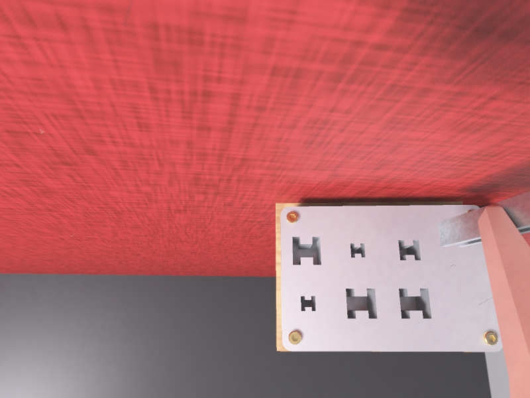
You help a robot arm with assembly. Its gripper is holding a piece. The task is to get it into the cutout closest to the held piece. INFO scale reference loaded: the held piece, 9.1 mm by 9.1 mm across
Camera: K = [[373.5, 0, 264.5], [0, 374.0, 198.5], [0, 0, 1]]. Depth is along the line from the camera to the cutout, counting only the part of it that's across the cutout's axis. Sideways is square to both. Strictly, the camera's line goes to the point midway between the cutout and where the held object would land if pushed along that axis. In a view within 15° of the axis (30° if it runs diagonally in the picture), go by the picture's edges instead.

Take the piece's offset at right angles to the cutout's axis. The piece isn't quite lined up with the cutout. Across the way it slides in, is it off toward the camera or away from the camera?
away
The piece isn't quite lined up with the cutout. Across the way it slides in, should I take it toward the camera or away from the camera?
toward
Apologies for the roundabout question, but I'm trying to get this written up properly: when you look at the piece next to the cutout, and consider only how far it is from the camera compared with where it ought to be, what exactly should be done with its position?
Move it closer to the camera
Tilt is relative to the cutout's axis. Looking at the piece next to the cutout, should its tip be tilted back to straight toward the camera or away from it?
Its tip should be tilted back away from the camera.
